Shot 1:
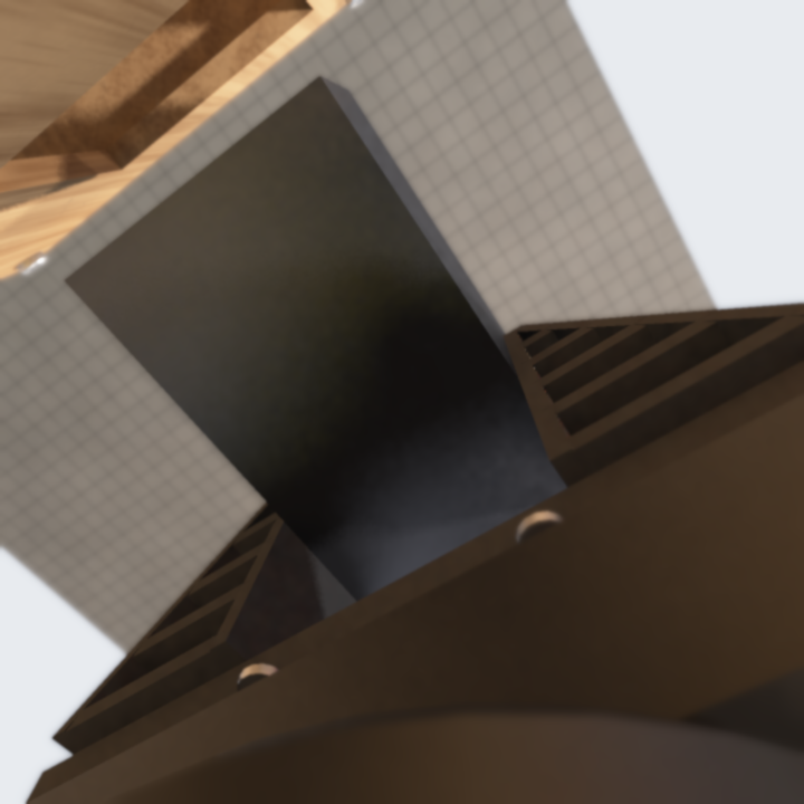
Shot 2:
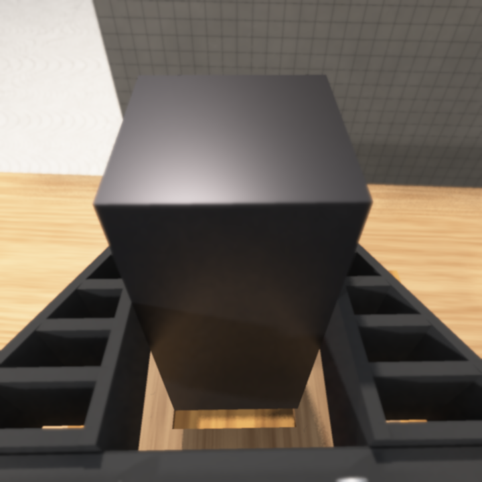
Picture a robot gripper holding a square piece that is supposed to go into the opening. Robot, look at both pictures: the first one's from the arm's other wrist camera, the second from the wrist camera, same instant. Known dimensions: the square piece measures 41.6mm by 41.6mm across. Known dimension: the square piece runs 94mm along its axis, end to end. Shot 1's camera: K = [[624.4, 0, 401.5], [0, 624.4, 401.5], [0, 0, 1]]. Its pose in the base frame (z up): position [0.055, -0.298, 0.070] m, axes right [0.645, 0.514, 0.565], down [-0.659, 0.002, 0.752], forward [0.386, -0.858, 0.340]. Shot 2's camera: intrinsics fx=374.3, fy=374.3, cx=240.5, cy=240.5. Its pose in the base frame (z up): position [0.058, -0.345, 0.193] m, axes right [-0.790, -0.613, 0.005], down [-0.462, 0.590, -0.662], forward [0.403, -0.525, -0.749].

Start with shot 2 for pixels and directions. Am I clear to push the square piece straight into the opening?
Yes. It's lined up and straight, so slide it straight in.
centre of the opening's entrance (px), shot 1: [169, 88]
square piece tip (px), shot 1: [227, 171]
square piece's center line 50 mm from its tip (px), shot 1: [412, 416]
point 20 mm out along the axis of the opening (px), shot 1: [259, 208]
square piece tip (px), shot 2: [235, 351]
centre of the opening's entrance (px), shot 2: [234, 367]
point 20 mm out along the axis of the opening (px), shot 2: [233, 344]
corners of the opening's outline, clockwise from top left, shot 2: [182, 318], [284, 317], [296, 426], [172, 429]
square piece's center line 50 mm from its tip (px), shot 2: [234, 270]
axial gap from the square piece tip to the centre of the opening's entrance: 13.0 mm
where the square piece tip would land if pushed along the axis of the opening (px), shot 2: [235, 365]
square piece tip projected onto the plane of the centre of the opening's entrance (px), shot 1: [167, 91]
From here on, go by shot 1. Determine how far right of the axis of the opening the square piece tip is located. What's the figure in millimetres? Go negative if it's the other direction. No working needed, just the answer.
-0.5
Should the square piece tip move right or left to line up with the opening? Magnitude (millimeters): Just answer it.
right, 0.5 mm
